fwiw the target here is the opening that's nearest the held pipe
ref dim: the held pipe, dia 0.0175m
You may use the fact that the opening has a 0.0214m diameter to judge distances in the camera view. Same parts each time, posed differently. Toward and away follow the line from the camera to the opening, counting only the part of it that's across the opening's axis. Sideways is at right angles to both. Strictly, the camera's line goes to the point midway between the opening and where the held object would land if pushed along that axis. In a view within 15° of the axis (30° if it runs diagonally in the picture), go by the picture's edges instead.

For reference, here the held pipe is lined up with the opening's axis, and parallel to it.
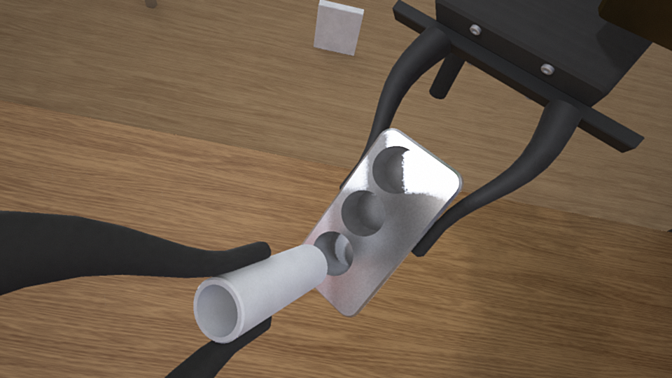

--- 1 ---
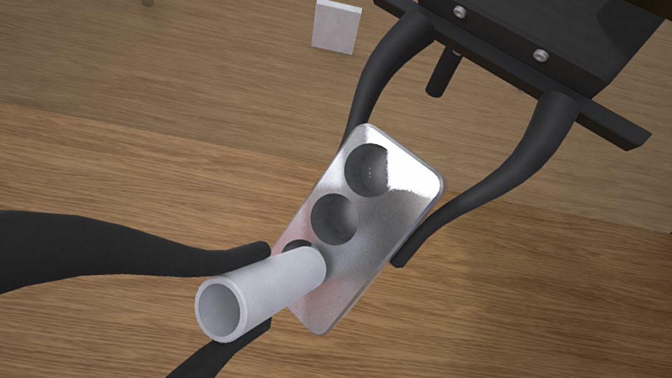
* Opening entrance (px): [301, 264]
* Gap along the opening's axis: 3.9 mm

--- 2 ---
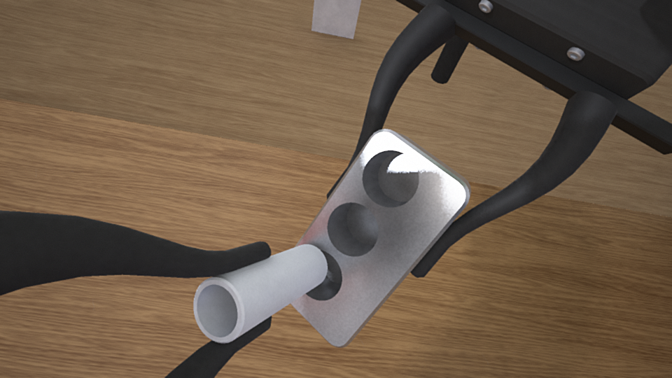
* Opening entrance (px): [318, 275]
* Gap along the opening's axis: 2.4 mm

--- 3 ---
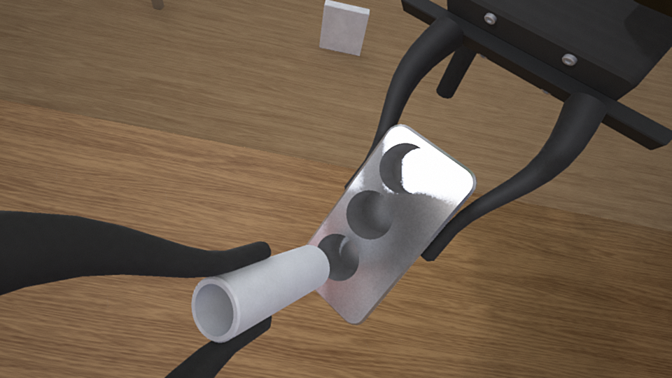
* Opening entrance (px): [336, 257]
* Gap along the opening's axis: 17.5 mm

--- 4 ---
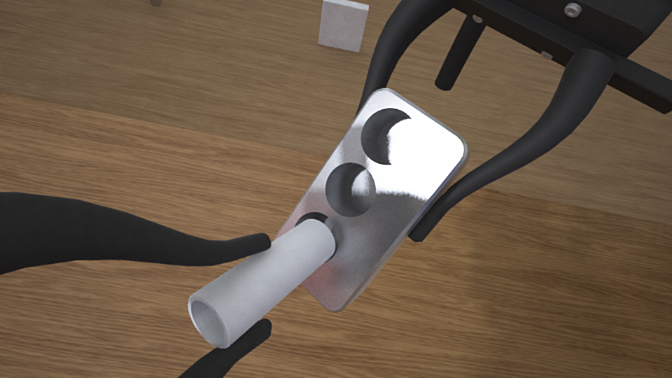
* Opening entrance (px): [315, 238]
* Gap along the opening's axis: 3.3 mm
